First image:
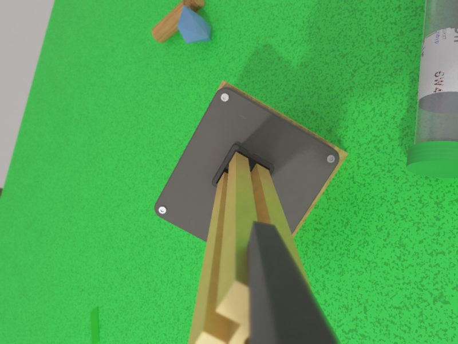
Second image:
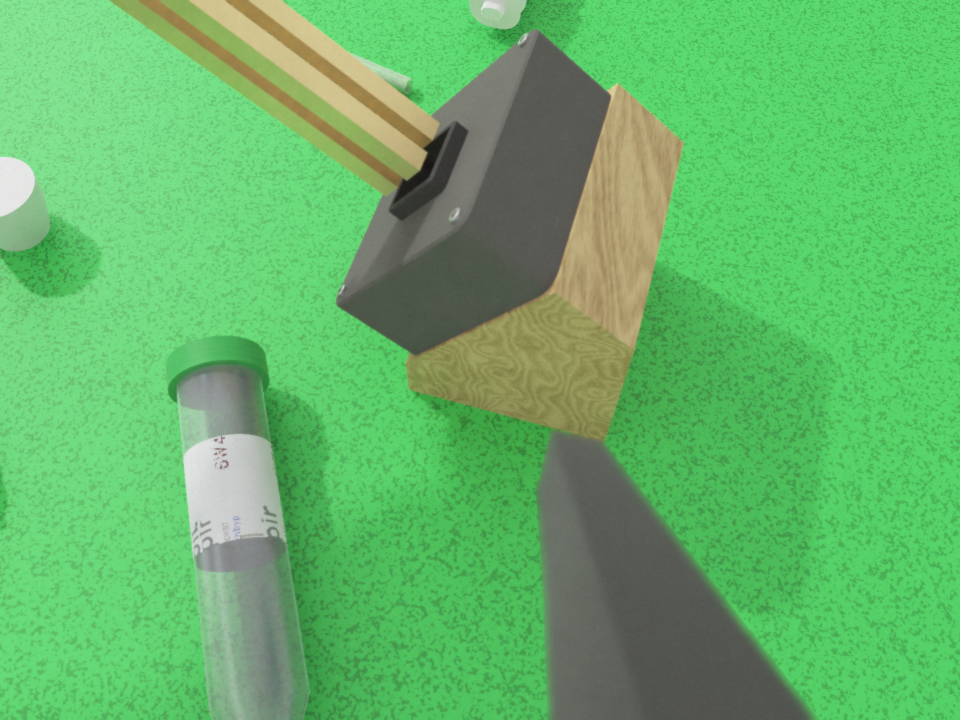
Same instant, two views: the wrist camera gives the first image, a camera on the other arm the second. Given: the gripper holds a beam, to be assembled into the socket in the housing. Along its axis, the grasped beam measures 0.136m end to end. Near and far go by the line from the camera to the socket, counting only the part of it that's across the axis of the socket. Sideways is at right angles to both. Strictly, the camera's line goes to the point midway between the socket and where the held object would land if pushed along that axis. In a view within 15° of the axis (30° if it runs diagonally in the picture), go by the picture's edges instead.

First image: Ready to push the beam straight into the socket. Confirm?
Yes. It's lined up and straight, so push it straight in.
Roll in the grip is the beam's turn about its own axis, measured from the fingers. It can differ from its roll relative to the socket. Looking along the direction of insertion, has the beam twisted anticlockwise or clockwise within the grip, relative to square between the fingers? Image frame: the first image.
clockwise
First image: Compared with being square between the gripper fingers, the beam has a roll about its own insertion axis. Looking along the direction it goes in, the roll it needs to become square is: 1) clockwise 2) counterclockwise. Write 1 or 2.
2
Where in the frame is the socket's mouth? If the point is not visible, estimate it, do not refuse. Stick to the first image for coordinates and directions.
(242, 176)
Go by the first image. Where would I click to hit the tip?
(242, 176)
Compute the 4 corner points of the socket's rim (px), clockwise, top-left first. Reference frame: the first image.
(235, 149), (270, 168), (250, 202), (215, 183)
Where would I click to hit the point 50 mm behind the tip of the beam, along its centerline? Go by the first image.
(244, 205)
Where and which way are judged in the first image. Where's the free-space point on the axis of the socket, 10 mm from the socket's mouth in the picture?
(243, 180)
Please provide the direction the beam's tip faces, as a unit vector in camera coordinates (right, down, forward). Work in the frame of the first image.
[0.02, -0.23, 0.97]
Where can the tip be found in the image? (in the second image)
(412, 160)
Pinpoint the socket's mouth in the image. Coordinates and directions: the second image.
(421, 166)
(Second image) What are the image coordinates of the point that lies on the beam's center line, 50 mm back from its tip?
(275, 58)
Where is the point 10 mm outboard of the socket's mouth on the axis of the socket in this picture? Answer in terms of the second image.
(395, 147)
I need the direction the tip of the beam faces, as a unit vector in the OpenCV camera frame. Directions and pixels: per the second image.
[0.76, 0.49, 0.42]
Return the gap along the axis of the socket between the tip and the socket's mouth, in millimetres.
3.4 mm
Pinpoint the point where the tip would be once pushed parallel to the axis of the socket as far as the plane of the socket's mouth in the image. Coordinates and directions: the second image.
(421, 166)
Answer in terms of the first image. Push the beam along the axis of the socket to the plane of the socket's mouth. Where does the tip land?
(242, 175)
